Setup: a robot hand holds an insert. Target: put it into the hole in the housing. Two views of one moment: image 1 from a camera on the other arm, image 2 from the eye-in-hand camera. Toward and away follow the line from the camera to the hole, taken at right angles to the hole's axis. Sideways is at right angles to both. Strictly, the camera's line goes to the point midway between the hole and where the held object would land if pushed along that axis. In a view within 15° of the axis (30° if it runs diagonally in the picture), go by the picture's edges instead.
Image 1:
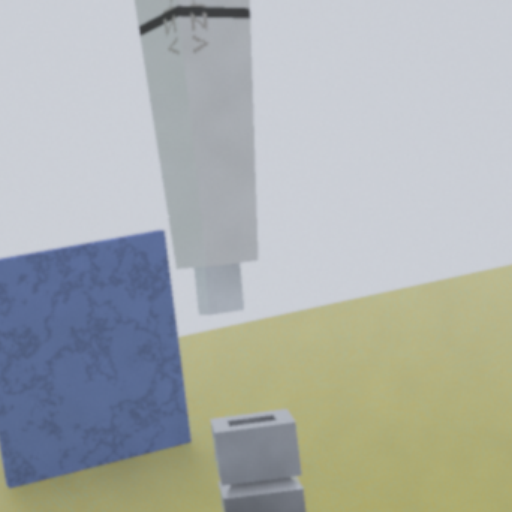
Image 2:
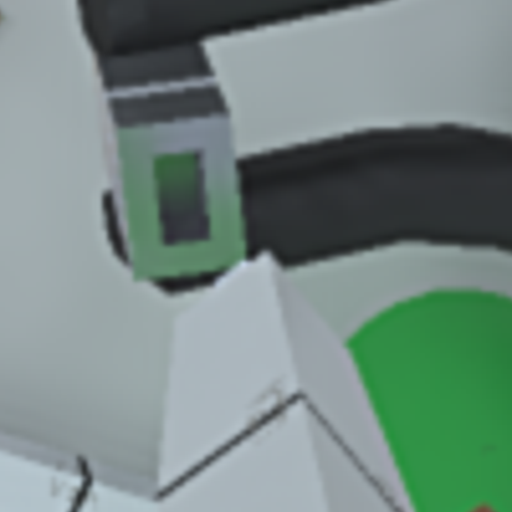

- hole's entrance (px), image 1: (251, 420)
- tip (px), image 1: (221, 312)
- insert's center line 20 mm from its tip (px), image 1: (204, 134)
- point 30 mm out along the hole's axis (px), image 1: (219, 164)
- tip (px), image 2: (257, 303)
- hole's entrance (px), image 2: (181, 198)
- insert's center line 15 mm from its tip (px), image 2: (272, 396)
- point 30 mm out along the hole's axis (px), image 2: (241, 382)
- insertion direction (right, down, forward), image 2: [0.02, -0.30, 0.95]
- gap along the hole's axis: 13.6 mm
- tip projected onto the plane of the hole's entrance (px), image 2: (229, 225)
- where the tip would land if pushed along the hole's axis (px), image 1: (236, 428)

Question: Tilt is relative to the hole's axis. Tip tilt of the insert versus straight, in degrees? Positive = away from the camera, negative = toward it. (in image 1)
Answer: -4°

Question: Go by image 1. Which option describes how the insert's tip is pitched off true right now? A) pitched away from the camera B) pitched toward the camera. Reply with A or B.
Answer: B

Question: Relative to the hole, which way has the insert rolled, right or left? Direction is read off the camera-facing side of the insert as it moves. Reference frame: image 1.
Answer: right

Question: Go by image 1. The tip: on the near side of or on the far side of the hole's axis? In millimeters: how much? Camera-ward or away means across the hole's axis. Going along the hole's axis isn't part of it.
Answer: near side, 2.7 mm

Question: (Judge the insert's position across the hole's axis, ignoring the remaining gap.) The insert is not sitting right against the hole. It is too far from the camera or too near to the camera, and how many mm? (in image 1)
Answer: Too near to the camera, by 2.7 mm.

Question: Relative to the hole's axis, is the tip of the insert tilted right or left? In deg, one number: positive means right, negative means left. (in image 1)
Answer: -2

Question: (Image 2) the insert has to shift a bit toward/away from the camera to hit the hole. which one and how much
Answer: toward, 2.5 mm

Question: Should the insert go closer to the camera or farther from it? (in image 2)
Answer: Closer

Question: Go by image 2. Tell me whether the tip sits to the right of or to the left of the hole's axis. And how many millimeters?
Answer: right, 2.0 mm

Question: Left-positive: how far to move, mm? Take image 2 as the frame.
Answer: 2.0 mm

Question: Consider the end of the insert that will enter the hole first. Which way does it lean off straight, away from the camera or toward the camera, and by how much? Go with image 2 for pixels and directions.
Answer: Away from the camera, 3°

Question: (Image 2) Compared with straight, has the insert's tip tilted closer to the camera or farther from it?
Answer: Farther from the camera.
